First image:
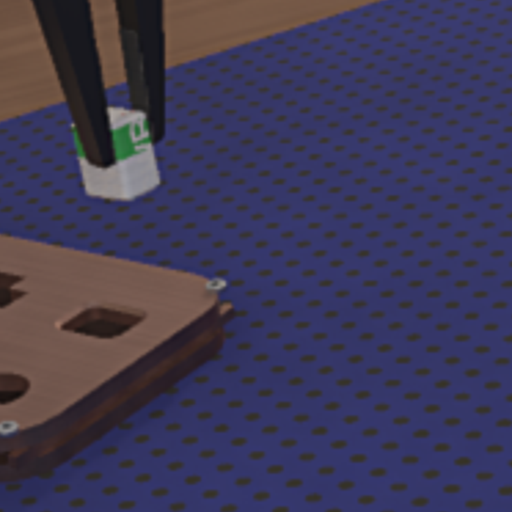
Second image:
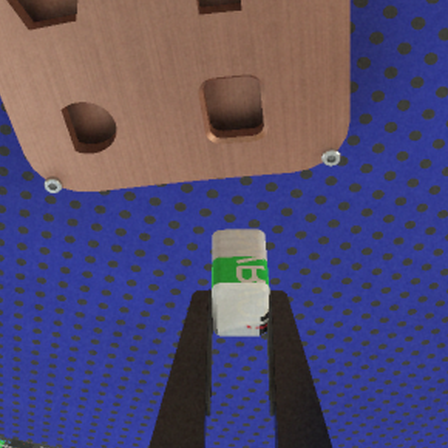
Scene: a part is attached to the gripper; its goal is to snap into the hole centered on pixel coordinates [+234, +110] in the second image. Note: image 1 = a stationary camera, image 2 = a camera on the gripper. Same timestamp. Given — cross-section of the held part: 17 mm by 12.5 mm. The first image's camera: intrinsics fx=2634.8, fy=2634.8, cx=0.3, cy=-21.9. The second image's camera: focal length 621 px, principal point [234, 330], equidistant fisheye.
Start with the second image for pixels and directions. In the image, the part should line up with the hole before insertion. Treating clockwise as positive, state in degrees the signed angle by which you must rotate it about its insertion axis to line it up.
-6°

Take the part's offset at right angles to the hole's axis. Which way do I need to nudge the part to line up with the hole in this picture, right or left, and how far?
Left, 1.0 mm

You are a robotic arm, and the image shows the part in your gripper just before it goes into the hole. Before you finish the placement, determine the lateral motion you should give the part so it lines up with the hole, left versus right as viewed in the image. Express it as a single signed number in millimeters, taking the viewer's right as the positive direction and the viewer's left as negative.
-1.0 mm

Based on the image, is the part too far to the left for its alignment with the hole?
No

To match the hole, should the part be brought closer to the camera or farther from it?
Closer

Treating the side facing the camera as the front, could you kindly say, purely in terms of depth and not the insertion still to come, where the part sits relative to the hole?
Behind it

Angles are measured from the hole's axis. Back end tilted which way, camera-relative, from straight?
Toward the camera.

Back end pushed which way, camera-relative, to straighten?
Away from the camera.

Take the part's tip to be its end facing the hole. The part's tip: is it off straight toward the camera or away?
Away, by 6°.
